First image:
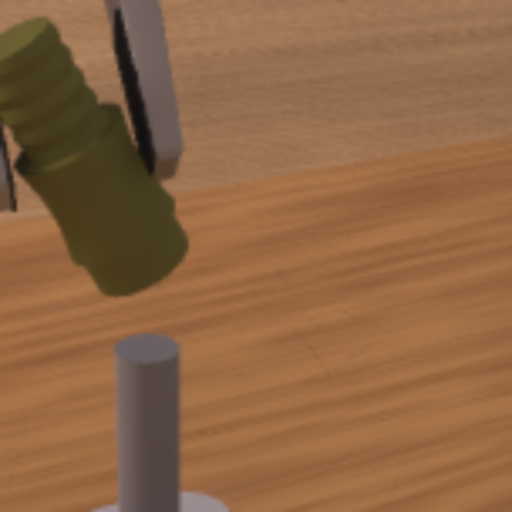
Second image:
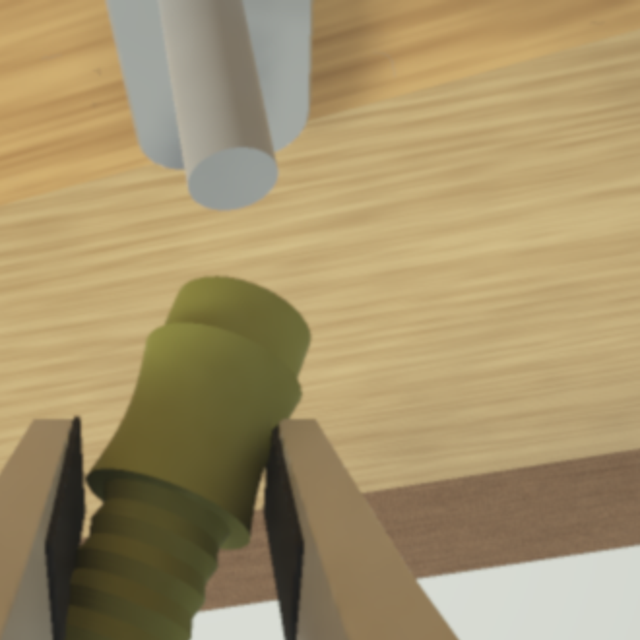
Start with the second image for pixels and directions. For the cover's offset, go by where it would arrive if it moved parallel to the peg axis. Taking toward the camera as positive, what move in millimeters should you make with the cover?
4.2 mm

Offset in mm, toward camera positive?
-4.2 mm

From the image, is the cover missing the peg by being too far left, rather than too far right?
Yes

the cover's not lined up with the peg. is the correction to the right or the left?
to the right

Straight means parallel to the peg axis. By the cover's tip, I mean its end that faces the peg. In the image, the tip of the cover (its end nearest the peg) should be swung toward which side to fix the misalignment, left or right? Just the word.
left

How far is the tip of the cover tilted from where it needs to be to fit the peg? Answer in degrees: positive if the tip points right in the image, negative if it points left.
+27°

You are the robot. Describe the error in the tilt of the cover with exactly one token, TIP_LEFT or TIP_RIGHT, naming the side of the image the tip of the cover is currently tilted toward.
TIP_RIGHT
